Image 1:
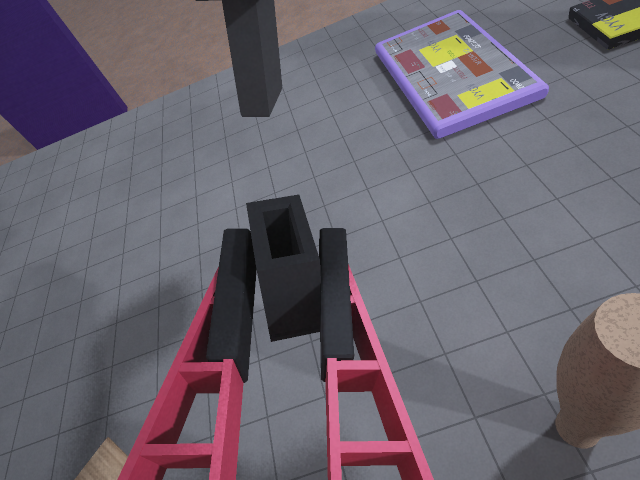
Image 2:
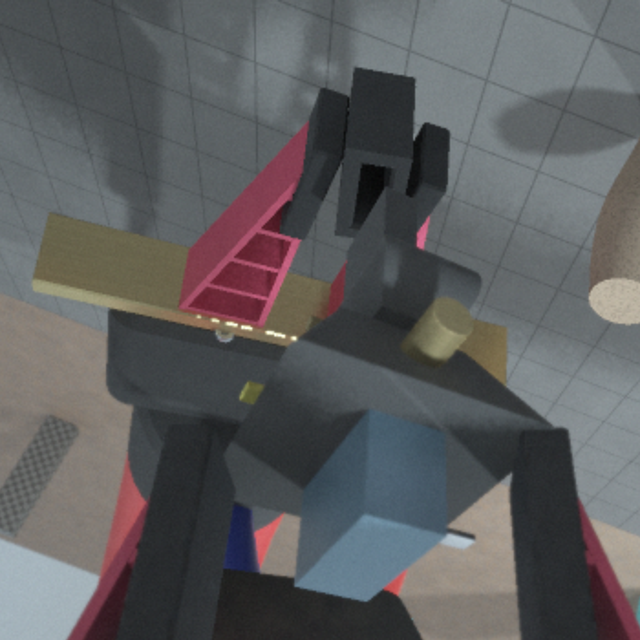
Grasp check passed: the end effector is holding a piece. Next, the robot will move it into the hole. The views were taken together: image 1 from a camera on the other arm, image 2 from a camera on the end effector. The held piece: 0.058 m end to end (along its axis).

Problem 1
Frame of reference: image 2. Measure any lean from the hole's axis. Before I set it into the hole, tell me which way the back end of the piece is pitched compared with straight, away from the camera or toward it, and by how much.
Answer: Toward the camera by 4°
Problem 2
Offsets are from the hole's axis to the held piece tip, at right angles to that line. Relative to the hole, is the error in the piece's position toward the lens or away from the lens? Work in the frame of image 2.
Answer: Toward the lens
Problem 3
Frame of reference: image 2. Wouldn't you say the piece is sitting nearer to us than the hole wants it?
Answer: Yes
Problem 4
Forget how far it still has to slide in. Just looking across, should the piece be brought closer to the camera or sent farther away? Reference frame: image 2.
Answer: farther away
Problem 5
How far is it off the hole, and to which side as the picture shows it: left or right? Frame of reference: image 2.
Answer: 2 mm to the right
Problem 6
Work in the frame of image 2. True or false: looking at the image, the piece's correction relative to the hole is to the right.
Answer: False
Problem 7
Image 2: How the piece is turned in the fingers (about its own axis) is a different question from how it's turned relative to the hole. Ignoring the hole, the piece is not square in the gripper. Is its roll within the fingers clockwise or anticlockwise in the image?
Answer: Clockwise
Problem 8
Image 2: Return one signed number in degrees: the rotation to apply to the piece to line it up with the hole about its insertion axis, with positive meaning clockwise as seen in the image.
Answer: -18
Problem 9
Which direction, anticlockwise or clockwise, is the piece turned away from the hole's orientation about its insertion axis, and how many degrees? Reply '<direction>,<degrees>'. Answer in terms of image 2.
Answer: clockwise,18
